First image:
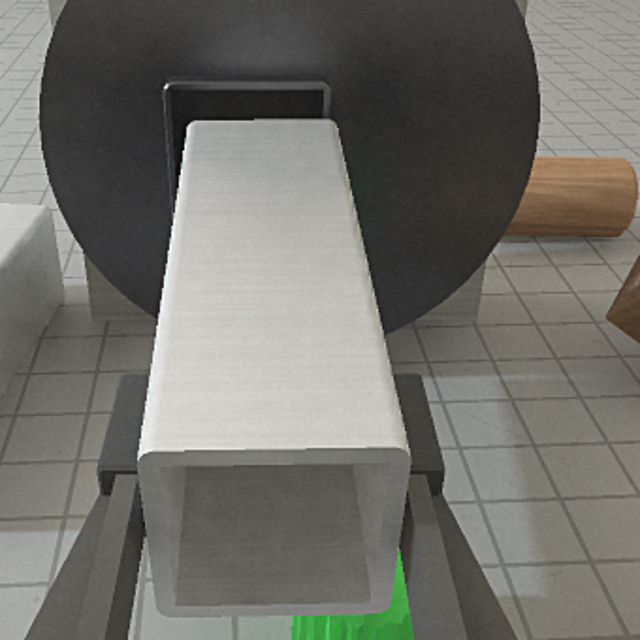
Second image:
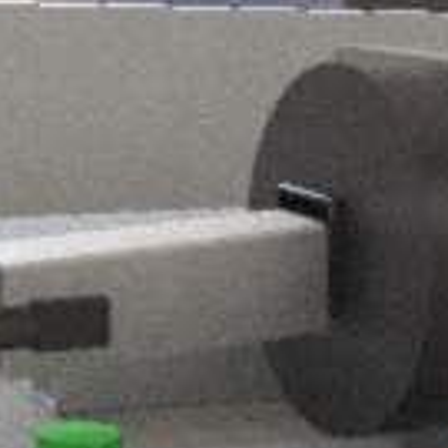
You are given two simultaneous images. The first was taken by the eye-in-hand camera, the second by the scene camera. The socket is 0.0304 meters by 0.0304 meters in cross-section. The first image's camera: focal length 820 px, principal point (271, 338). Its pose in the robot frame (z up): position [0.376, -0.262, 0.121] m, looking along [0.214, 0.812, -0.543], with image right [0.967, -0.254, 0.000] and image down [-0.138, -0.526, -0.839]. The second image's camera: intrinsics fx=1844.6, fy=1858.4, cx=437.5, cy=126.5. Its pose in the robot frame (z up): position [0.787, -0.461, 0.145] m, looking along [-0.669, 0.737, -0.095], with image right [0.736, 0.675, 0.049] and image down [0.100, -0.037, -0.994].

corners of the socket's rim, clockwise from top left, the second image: (277, 188), (329, 203), (324, 313), (273, 293)
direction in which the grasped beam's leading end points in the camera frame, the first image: [-0.02, -0.60, 0.80]
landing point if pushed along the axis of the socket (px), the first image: (262, 186)

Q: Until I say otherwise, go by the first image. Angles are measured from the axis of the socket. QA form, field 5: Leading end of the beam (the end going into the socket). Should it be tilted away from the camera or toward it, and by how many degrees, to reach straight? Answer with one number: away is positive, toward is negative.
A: 4°

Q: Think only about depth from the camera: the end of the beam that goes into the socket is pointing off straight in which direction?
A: Toward the camera

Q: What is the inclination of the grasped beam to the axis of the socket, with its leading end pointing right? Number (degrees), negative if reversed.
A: -1
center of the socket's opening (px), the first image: (248, 163)

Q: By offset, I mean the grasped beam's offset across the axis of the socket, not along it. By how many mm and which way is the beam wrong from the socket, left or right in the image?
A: 3 mm right
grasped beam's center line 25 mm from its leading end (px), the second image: (220, 280)
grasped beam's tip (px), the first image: (262, 189)
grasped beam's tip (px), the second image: (300, 269)
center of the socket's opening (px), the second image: (300, 249)
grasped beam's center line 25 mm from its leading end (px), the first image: (264, 250)
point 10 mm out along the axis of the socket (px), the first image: (246, 181)

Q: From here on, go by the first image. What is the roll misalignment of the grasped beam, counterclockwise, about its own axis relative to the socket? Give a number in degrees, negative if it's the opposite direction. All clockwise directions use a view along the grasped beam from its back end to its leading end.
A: 0
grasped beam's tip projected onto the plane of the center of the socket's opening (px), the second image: (305, 268)
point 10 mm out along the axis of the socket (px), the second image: (269, 251)

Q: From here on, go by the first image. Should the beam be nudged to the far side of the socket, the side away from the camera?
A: No
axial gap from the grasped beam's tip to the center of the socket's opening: 2 mm

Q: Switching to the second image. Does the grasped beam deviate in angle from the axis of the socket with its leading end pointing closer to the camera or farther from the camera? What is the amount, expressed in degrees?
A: 1° farther
